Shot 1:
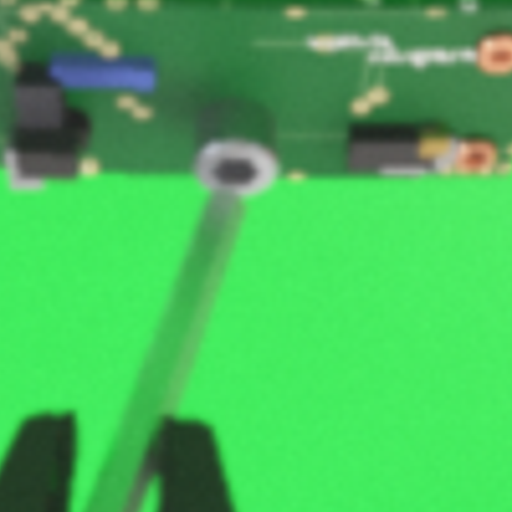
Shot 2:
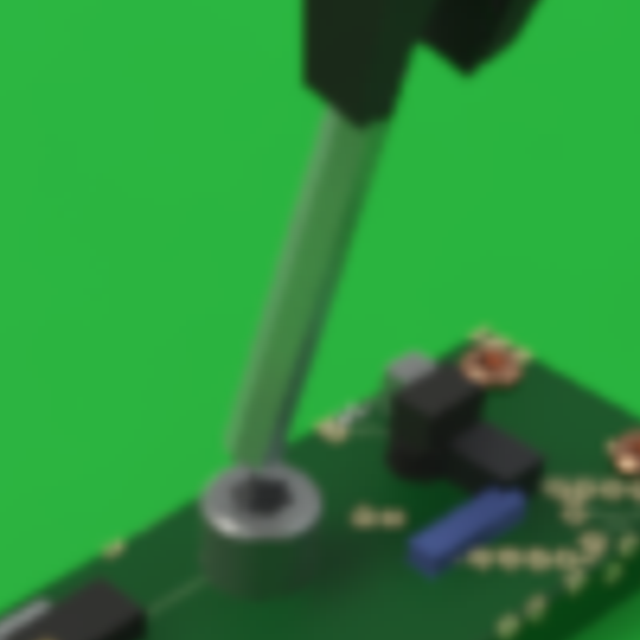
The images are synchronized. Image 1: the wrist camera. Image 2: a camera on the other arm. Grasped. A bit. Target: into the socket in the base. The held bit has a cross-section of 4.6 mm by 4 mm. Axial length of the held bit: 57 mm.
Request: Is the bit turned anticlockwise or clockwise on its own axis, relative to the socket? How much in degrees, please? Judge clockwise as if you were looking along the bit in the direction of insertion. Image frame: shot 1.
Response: Hard to tell from this view: probably between 11 degrees clockwise and 18 degrees anticlockwise. I'd look again from closer, or from another side.
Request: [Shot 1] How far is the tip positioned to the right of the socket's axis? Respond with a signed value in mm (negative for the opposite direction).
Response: -1
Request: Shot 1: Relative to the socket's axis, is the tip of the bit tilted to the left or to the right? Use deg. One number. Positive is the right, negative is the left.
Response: 14
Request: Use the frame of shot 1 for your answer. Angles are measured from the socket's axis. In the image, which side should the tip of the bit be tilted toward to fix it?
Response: Left
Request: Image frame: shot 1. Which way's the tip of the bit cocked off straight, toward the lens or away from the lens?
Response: Away
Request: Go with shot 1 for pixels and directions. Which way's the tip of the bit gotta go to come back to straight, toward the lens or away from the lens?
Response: Toward
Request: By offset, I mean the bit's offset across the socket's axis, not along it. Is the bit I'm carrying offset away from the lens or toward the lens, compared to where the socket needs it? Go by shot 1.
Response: It's offset away from the lens.
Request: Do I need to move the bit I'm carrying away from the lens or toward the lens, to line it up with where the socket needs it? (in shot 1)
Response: I need to move it toward the lens.
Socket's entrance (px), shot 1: (235, 172)
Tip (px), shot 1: (226, 200)
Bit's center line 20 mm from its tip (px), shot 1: (173, 348)
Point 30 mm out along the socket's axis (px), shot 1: (234, 426)
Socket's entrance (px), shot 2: (261, 495)
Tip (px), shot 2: (250, 455)
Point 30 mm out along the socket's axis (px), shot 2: (279, 141)
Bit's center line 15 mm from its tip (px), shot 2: (306, 281)
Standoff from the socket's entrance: 2 mm
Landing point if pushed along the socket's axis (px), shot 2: (249, 478)
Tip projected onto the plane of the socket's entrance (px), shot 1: (227, 184)
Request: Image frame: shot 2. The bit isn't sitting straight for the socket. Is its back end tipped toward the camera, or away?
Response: Away
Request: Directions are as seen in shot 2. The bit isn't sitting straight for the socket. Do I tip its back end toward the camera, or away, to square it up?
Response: Toward
